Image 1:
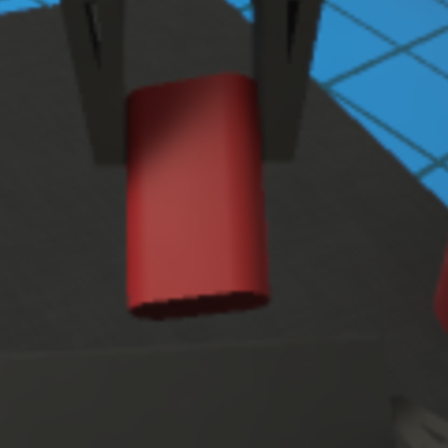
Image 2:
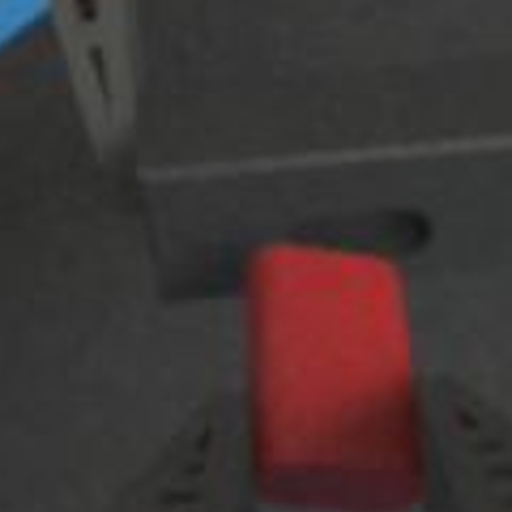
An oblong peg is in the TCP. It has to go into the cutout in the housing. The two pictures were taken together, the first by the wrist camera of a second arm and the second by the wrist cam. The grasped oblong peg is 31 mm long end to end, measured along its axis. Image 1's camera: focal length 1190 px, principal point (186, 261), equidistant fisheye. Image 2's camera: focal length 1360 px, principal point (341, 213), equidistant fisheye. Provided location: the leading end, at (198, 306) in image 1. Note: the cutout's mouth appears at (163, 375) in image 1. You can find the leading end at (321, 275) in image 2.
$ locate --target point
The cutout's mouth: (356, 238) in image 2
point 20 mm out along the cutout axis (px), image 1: (154, 231)
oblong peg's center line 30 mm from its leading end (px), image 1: (191, 99)
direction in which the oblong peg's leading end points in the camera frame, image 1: [0.03, 0.94, -0.34]
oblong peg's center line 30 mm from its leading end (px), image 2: (338, 482)
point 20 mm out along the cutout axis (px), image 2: (375, 362)
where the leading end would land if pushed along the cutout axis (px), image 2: (315, 226)
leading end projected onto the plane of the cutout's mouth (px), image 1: (203, 367)
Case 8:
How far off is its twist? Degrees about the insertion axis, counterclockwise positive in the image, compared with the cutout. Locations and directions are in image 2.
-17.7
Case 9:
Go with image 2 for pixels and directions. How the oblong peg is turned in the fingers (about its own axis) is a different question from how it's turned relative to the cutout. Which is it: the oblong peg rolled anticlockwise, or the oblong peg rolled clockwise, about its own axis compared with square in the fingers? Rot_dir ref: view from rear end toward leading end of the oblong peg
clockwise
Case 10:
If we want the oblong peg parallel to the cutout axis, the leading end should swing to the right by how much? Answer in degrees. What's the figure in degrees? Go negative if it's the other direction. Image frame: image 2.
-1.7
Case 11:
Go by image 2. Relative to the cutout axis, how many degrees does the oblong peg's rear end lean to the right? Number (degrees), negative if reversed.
-1.7
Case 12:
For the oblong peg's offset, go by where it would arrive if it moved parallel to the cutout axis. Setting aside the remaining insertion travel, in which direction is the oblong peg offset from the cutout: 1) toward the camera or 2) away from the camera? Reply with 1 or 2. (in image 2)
1
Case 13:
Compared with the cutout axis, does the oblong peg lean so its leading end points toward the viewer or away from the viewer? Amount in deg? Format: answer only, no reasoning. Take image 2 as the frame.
away, 1.2 deg
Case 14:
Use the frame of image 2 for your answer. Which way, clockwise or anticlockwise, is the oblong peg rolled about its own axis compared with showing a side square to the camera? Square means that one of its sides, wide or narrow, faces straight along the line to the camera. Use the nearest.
clockwise
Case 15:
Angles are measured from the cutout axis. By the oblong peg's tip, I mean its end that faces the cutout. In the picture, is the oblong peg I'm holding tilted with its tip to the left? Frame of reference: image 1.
Yes
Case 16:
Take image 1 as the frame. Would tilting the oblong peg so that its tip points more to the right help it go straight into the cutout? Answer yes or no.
yes
